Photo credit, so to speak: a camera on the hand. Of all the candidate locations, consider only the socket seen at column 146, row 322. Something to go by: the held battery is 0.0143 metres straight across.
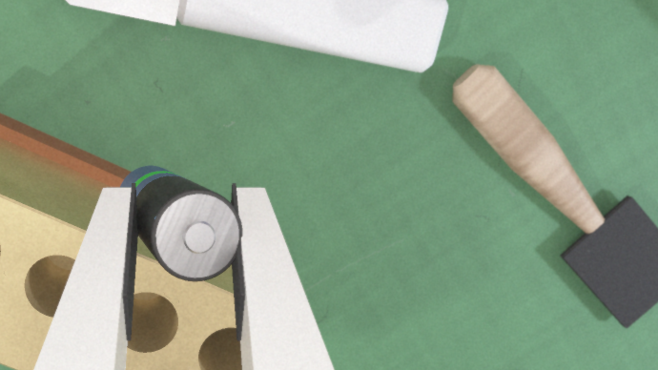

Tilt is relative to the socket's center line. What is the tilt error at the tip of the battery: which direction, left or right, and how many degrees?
Left, 8°
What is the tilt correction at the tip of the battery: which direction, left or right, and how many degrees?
Right, 8°
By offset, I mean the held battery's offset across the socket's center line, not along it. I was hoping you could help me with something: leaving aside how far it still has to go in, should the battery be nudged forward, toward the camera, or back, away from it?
back
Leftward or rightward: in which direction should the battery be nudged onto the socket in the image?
Leftward
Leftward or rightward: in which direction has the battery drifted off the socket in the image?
Rightward
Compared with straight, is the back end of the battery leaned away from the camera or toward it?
Toward the camera
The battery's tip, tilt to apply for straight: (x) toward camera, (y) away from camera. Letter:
x
